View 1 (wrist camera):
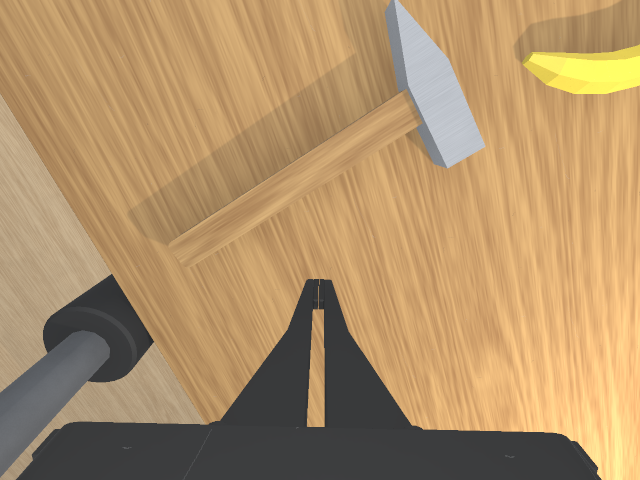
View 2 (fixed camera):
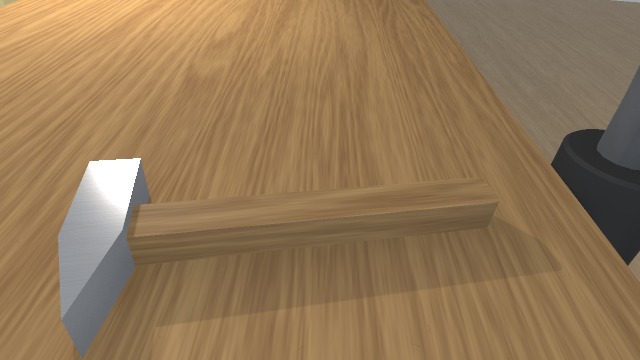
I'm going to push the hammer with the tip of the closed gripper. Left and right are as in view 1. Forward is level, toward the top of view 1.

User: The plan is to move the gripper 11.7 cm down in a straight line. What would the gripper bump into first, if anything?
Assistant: Nothing
